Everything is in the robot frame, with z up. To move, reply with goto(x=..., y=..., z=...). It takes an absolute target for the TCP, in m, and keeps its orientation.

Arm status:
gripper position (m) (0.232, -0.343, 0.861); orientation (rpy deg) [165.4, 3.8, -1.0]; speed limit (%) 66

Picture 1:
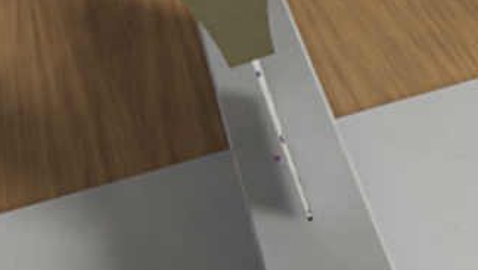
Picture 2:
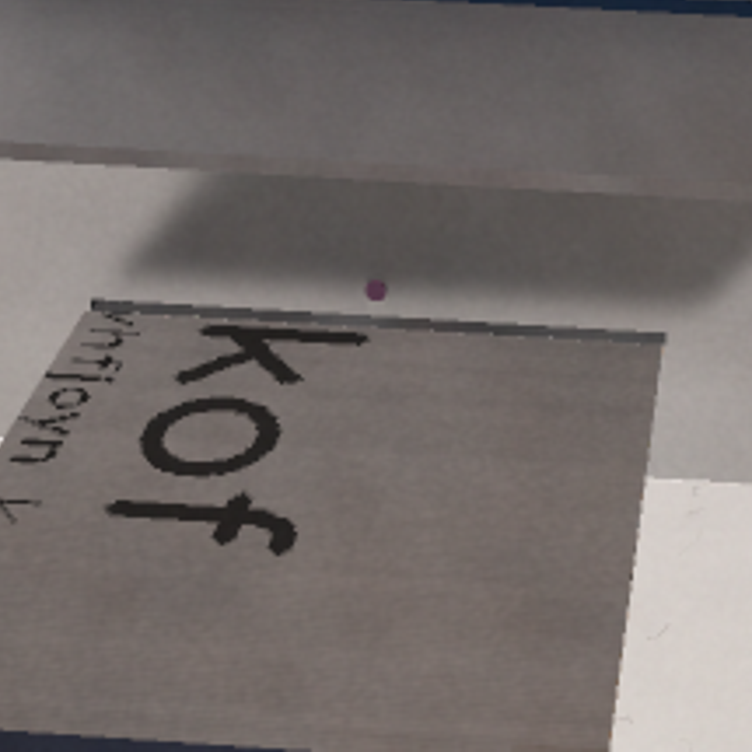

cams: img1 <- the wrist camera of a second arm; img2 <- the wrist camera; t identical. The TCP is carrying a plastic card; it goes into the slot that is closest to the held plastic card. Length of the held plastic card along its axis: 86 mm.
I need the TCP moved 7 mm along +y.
goto(x=0.232, y=-0.336, z=0.861)
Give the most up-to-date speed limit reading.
66%
